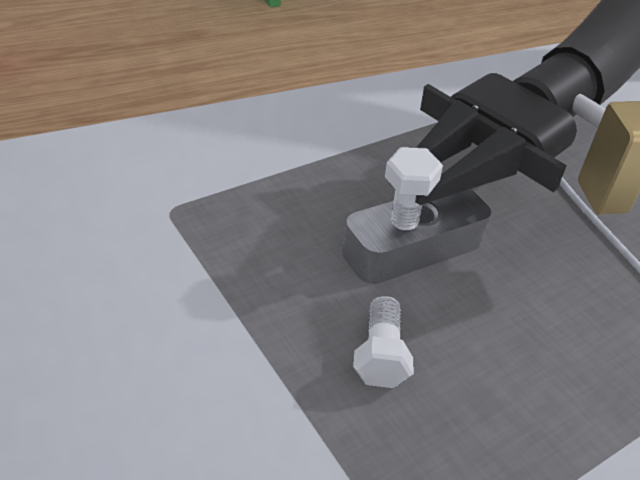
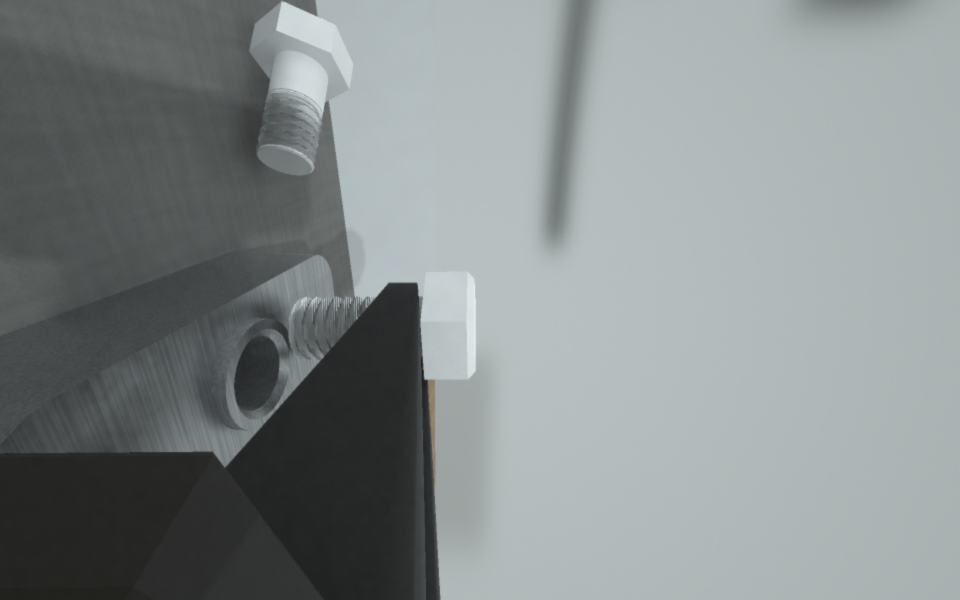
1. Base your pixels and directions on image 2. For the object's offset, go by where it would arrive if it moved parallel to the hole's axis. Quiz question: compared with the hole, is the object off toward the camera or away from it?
Away from it
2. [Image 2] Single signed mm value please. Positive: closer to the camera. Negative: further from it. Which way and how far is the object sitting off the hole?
-13
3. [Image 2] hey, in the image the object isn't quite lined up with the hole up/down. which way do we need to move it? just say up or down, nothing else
down
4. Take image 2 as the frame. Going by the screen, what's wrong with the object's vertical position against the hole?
It's high
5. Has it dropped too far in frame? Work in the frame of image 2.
No
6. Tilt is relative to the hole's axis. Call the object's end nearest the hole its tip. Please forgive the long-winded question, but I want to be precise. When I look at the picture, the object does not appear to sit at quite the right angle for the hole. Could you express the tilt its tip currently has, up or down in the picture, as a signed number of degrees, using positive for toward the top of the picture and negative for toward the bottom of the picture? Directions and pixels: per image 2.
-3.8°
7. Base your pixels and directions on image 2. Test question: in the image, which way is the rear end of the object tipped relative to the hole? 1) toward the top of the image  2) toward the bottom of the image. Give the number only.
1
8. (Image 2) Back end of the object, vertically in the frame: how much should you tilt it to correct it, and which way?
3.8°, down
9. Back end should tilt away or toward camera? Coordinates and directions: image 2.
toward
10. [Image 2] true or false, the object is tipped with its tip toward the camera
true
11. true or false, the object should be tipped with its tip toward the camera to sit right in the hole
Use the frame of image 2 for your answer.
false
